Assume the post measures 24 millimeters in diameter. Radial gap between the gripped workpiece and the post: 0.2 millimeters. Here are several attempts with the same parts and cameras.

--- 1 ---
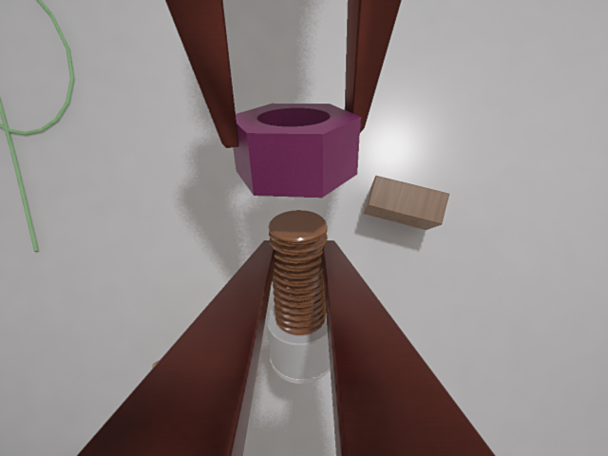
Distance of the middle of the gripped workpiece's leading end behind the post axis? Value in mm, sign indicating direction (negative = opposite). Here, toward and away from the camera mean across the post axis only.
0
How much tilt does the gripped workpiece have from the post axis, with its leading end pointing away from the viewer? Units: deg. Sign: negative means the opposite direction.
0
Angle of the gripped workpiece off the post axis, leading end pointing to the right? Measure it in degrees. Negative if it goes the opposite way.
0

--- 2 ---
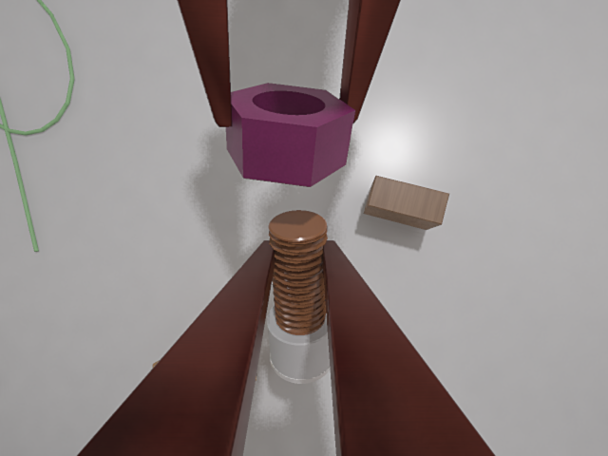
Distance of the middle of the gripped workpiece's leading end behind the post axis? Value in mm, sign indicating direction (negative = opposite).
5
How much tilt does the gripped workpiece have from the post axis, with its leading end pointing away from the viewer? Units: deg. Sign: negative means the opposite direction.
6
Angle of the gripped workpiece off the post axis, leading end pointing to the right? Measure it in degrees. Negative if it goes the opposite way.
-6

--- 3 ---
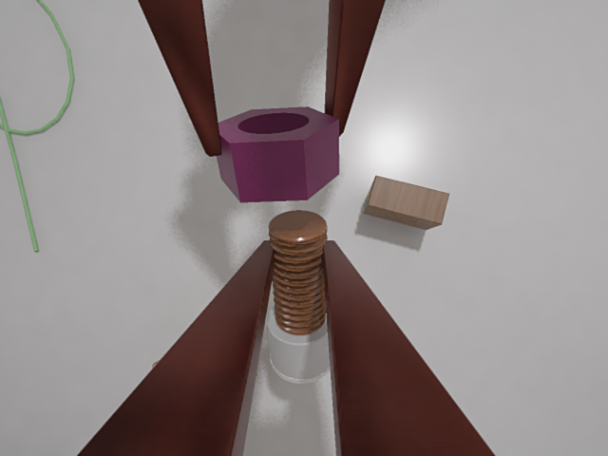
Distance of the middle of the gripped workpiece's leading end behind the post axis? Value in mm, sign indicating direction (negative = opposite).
3
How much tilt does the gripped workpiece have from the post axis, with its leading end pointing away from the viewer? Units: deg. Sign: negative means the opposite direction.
1
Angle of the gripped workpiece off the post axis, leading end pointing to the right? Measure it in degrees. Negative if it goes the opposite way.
3

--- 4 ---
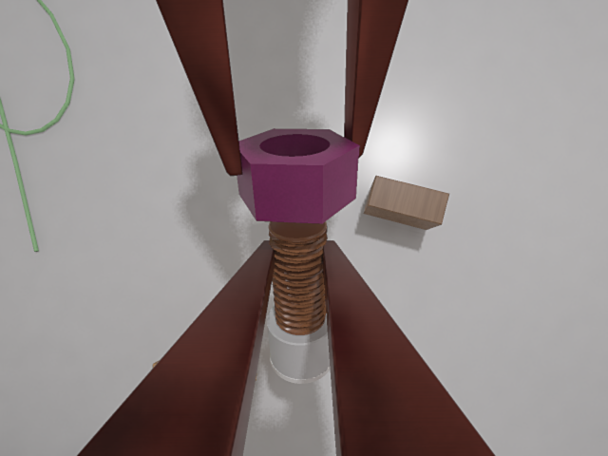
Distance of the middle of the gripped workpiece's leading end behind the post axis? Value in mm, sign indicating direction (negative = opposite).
0
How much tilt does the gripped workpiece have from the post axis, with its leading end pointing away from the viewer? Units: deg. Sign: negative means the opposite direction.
0
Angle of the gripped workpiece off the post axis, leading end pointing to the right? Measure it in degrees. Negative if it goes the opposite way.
0

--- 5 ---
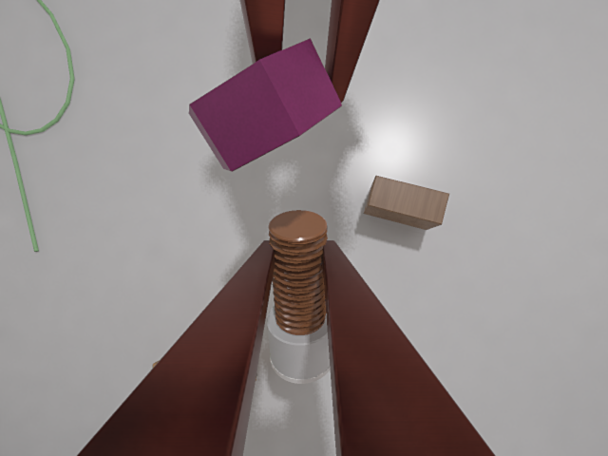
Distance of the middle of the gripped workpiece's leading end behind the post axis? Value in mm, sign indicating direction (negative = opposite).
-9
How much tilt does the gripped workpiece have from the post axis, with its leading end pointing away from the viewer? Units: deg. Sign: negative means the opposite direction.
-11
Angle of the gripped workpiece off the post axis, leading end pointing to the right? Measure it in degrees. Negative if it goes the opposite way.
27

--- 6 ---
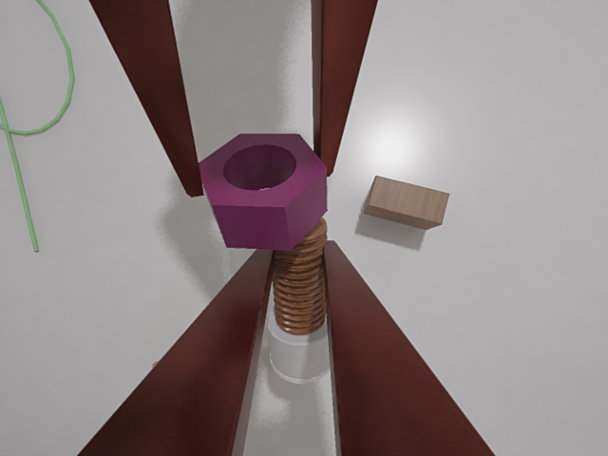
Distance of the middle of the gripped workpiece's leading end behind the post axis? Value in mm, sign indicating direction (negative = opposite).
-2
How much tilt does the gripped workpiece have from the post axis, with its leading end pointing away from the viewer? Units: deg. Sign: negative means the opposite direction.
16
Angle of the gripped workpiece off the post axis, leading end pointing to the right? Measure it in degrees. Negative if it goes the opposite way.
4

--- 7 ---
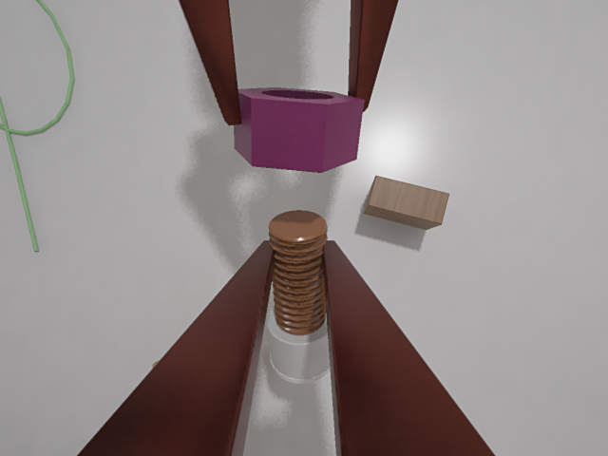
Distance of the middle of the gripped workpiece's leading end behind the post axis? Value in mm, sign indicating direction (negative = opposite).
2
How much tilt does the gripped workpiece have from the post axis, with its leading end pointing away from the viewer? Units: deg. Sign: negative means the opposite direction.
-5
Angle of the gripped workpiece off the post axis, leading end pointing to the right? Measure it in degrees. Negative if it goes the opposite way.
-5

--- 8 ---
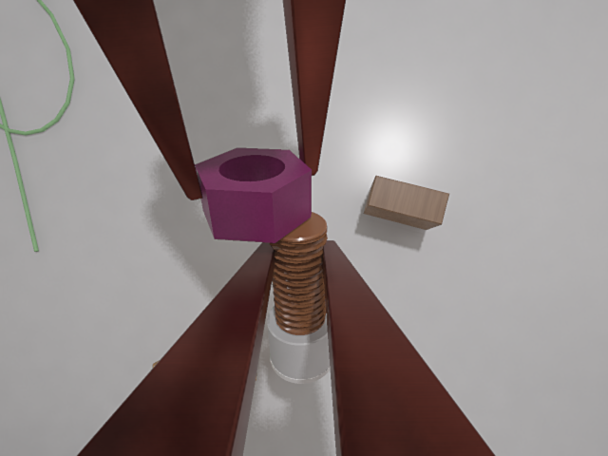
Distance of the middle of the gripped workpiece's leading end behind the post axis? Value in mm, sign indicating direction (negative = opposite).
7
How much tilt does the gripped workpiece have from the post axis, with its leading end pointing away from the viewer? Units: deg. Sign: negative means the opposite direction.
2
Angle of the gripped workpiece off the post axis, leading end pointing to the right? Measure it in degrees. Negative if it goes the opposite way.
-1
